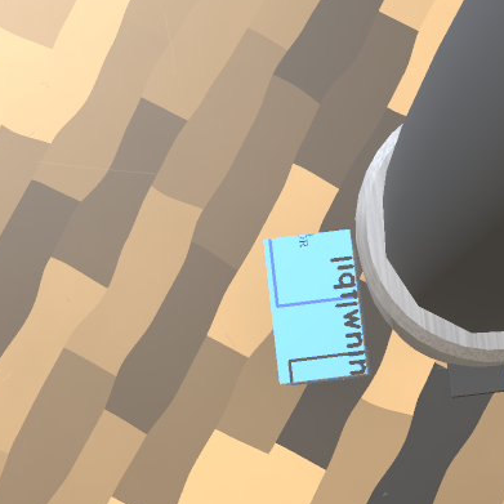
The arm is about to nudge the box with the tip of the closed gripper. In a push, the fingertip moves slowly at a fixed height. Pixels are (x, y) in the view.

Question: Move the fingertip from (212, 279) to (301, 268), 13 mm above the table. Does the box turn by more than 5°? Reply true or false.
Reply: true
